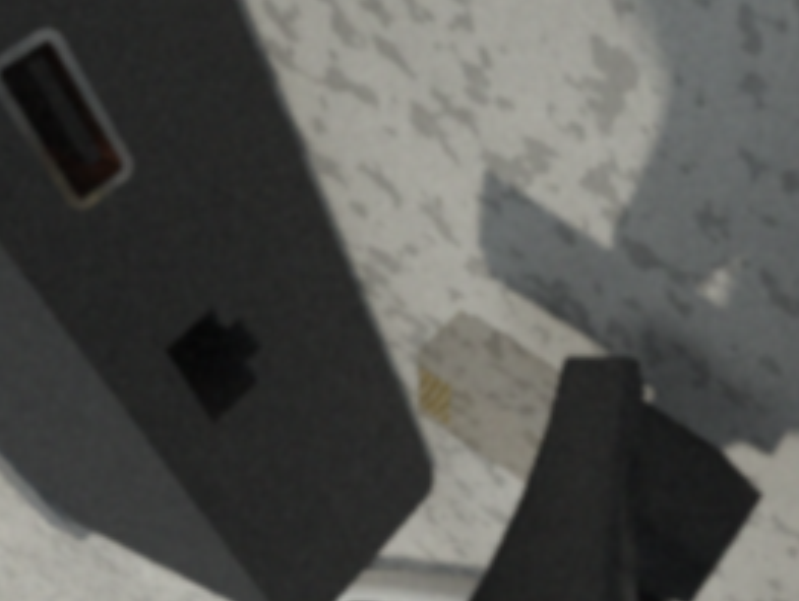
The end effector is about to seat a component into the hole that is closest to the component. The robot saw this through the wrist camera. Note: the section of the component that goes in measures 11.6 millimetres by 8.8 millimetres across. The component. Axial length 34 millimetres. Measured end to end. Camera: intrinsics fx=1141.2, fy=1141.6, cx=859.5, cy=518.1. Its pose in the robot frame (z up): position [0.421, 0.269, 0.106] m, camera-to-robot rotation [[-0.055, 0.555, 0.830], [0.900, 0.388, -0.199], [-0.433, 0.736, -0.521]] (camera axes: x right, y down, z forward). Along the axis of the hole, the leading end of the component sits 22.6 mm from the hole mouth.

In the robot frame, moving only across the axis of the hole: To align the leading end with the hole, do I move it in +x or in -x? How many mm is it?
4.7 mm +x

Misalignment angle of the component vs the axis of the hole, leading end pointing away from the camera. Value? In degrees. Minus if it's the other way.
-15

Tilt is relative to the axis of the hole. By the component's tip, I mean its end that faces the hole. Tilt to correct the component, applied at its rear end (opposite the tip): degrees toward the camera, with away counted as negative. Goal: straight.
15°

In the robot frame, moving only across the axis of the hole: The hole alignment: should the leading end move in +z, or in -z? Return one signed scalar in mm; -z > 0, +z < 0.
-8.6

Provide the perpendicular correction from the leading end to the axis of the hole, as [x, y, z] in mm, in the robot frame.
[4.7, 0.0, 8.6]

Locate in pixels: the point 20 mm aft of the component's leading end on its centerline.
(606, 472)

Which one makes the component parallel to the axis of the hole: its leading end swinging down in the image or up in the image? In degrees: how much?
9° down

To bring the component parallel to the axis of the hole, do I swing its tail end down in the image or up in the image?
Up

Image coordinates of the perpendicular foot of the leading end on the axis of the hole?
(394, 450)

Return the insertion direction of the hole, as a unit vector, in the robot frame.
[-0.01, -1.00, 0.00]

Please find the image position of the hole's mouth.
(214, 366)

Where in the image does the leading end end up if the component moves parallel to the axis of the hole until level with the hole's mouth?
(255, 281)

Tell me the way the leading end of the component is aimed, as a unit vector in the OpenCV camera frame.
[-0.83, -0.55, -0.06]

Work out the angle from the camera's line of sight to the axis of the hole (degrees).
49

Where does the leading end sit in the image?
(437, 361)

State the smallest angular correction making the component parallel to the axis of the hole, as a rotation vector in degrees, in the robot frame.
[-1, 0, 17]
